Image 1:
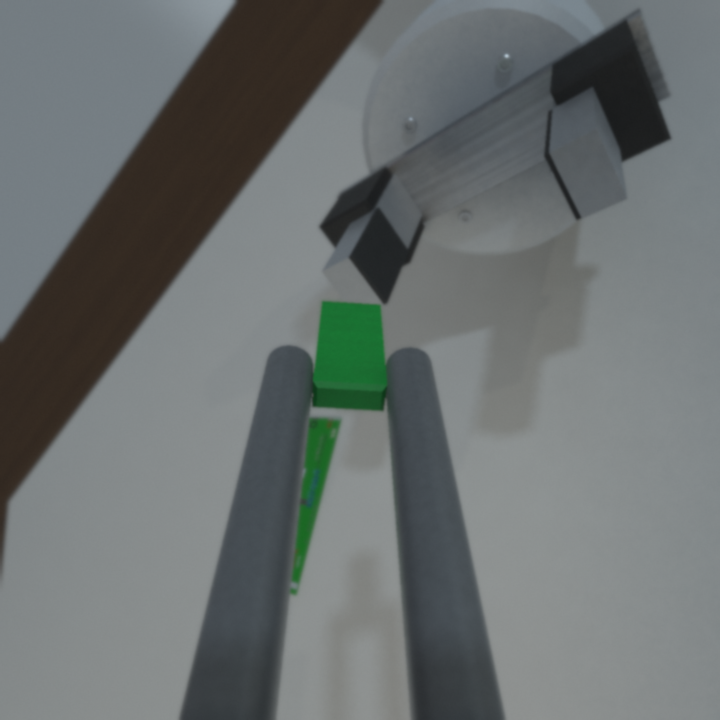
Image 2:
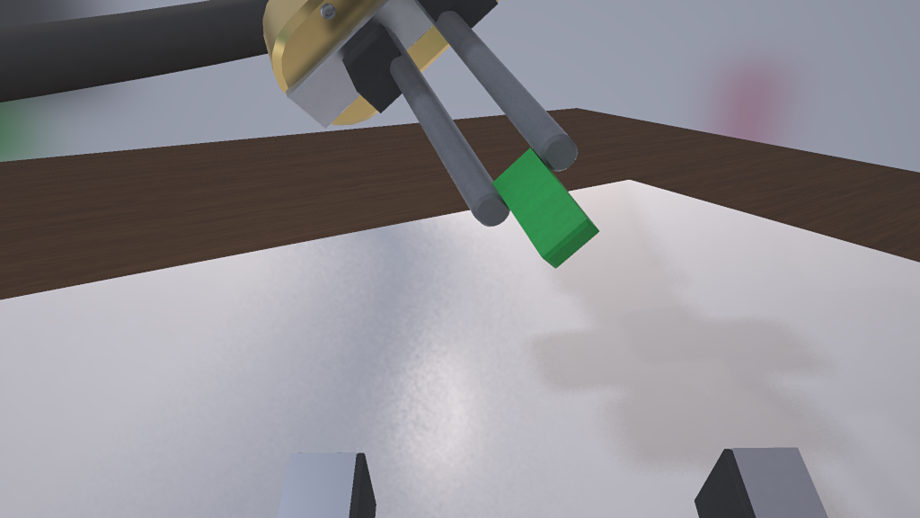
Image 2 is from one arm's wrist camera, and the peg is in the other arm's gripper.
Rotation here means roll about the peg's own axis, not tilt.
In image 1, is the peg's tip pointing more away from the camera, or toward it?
away
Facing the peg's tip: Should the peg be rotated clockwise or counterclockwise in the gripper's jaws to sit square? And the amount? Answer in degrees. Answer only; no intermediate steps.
clockwise, 3°
